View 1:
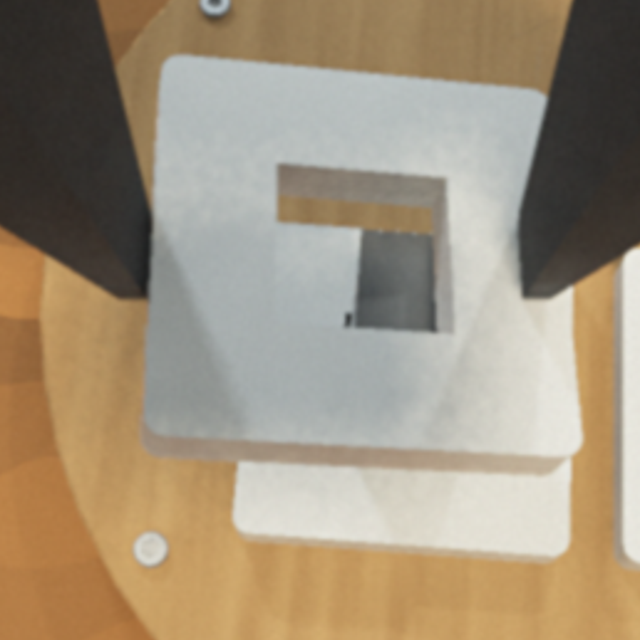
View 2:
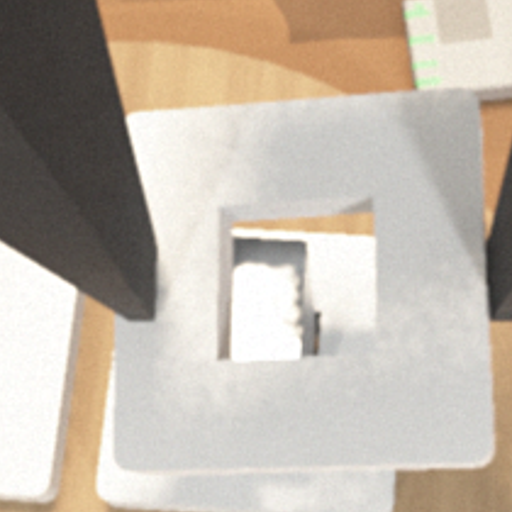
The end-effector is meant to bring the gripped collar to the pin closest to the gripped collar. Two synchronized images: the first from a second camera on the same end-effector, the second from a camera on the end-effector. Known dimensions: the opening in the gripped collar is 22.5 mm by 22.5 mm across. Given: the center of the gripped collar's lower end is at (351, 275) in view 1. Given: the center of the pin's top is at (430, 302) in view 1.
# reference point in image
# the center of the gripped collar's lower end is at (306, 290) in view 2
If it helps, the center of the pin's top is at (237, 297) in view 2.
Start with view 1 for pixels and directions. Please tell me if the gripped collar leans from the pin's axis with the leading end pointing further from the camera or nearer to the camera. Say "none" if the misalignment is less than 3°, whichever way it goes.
nearer
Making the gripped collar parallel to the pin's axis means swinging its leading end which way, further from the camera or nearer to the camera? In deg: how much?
further, 7°
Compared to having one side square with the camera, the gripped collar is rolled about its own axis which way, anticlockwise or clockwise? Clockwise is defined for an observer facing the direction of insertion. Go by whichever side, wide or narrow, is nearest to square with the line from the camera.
anticlockwise
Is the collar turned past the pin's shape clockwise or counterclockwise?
counterclockwise
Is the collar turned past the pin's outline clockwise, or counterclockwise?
counterclockwise
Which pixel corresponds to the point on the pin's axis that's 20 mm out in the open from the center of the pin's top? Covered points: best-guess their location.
(444, 248)
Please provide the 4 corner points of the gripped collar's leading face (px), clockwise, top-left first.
(158, 88), (530, 123), (560, 478), (138, 457)
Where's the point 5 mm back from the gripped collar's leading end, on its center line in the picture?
(359, 258)
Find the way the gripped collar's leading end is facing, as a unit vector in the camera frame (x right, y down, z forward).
[-0.18, 0.43, 0.89]
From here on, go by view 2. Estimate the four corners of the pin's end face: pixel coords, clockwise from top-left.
(178, 232), (308, 239), (297, 365), (164, 356)
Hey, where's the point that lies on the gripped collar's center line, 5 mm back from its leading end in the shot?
(300, 283)
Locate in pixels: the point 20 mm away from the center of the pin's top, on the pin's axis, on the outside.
(224, 251)
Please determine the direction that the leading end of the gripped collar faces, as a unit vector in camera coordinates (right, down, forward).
[0.18, 0.20, 0.96]
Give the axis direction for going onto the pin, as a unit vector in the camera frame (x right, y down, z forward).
[0.02, 0.31, 0.95]
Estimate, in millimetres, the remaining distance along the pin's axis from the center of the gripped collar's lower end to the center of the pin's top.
6.8 mm
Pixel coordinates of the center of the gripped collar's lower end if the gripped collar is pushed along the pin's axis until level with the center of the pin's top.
(308, 305)
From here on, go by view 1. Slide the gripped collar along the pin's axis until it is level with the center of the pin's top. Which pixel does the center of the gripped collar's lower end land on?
(350, 293)
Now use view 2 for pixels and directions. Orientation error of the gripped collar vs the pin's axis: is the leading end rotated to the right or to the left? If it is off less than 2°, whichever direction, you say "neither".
right
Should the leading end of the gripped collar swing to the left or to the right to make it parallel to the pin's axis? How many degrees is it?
left, 10°
